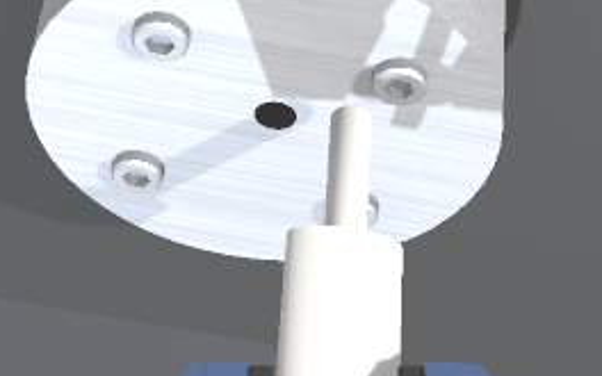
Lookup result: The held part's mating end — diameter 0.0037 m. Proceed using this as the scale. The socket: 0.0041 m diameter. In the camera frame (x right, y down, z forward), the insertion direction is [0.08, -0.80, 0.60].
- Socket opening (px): (275, 115)
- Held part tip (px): (350, 117)
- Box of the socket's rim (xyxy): [254, 101, 296, 129]
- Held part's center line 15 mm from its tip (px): (344, 252)
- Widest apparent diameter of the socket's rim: 43 px
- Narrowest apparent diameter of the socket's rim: 27 px
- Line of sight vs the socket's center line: 50°
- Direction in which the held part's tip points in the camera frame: [0.05, -0.80, 0.60]
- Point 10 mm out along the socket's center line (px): (264, 199)
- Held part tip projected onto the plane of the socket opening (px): (353, 83)
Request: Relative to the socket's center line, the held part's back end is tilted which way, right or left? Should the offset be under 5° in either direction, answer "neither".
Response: neither
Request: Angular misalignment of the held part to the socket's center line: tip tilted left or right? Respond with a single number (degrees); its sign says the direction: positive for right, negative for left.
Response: -2
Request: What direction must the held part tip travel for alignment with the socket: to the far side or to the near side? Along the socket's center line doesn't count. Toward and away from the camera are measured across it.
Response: Far side
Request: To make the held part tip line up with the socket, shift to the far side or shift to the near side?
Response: Far side
